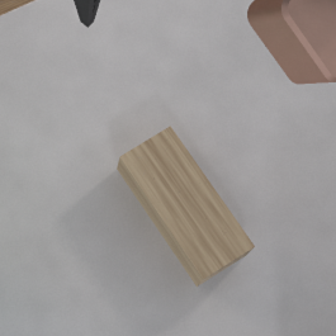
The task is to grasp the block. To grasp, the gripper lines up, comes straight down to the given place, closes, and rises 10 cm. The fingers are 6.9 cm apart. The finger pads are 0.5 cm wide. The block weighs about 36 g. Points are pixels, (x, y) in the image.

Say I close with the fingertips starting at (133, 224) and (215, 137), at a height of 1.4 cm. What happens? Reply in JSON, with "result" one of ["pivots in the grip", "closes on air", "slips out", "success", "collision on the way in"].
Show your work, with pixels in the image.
Way in: clear.
The fingers overlap it by 0.8 cm from their tips.
Width at the pads: 3.6 cm
Once gripped, the pads press on it about 15° from head-on.
Weight: about 36 g
Center of mass: (183, 206), 1.3 cm horizontally from the middle of where it's gripped
The pads can hold that.
Answer: {"result": "success"}
